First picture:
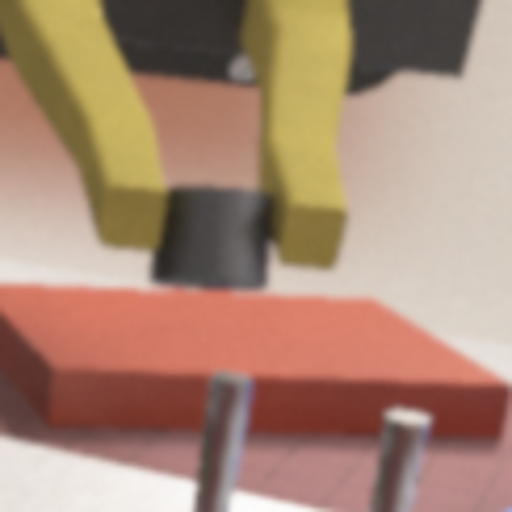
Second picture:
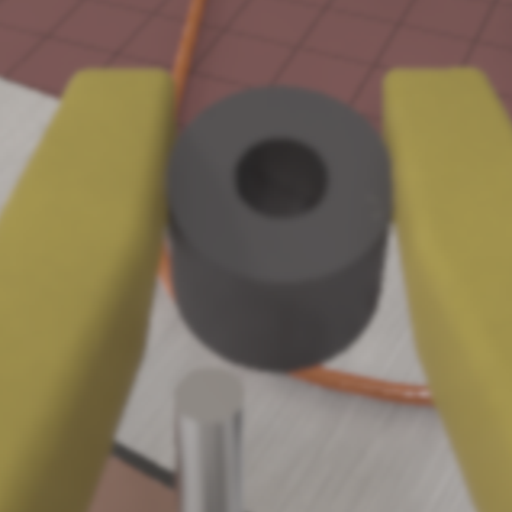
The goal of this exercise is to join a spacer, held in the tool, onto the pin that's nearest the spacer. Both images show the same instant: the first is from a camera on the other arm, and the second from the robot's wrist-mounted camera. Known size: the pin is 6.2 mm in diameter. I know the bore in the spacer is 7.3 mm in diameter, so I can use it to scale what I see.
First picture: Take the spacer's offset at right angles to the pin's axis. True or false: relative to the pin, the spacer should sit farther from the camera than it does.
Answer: True
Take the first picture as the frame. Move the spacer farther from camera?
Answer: Yes
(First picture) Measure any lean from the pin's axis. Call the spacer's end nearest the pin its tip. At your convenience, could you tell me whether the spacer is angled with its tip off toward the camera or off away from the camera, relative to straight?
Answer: Toward
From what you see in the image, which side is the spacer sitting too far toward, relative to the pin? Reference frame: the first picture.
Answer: The left
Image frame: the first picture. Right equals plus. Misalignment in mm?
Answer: -5.6 mm
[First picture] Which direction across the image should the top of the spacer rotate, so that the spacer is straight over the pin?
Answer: Right
